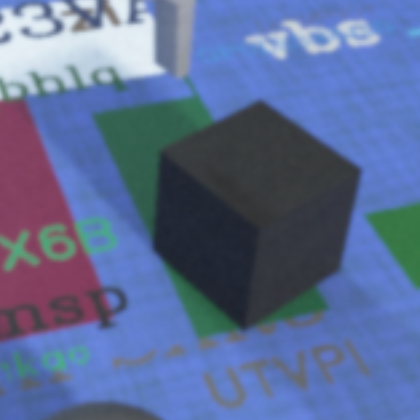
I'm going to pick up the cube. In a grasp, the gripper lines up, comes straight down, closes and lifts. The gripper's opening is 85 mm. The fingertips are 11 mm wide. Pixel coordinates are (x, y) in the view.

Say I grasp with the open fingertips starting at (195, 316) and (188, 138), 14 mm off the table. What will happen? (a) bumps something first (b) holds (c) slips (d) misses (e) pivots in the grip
c
